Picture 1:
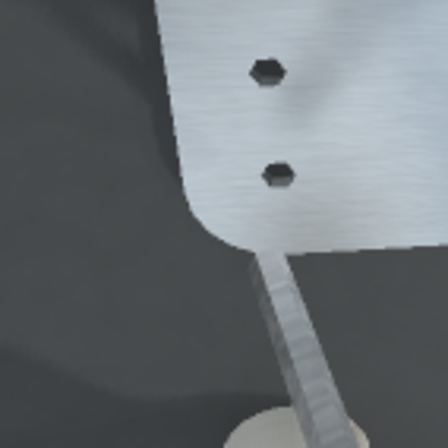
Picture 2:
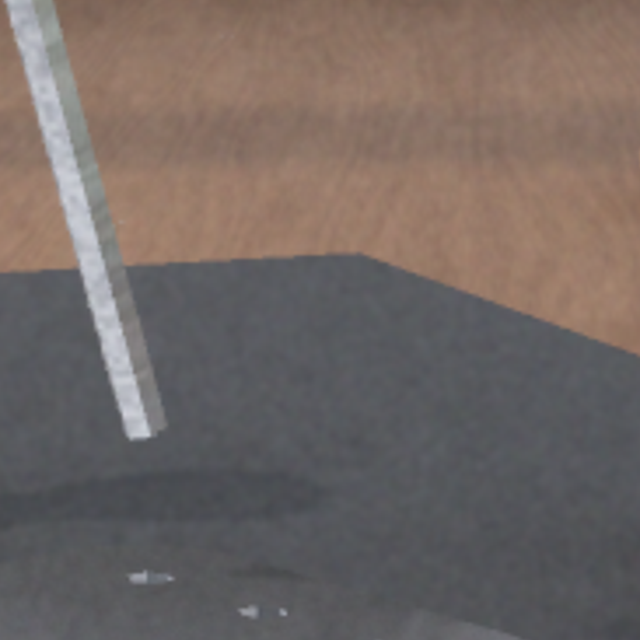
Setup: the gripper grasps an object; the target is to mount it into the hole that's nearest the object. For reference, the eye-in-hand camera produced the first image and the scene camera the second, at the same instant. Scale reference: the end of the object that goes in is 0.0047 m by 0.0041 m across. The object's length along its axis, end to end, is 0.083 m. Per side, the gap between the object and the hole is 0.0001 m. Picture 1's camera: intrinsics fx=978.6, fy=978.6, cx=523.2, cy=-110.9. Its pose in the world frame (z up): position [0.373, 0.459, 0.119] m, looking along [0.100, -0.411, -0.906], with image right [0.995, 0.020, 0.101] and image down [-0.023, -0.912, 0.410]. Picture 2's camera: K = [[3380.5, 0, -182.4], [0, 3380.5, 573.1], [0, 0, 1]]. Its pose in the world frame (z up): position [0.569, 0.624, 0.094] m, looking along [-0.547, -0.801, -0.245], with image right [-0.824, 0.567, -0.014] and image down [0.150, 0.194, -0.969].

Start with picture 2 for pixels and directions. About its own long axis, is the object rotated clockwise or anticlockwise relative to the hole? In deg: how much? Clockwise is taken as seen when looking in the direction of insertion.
anticlockwise, 2 degrees
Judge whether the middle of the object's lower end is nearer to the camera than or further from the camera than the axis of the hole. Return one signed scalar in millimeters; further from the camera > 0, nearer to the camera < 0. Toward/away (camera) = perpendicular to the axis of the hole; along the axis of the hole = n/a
0
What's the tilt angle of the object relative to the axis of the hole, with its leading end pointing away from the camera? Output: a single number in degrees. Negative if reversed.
16
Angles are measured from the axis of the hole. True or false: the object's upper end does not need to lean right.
false
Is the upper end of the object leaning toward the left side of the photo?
Yes
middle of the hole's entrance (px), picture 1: [278, 175]
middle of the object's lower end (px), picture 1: [266, 261]
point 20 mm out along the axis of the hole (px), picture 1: [257, 286]
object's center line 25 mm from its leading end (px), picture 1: [321, 415]
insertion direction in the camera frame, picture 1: [-0.10, -0.41, 0.91]
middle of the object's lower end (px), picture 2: [146, 429]
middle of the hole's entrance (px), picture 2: [150, 577]
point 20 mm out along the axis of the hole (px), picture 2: [152, 386]
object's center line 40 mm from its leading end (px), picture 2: [48, 71]
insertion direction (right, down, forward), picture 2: [0.01, 0.97, 0.25]
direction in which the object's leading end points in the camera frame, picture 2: [0.28, 0.84, 0.46]
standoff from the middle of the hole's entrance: 15 mm
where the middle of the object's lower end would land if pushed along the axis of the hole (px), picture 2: [144, 577]
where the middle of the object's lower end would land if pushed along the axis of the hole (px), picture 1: [281, 178]
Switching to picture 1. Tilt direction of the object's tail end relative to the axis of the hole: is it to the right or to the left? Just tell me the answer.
right
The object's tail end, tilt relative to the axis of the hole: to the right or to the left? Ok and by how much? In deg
right, 20 degrees
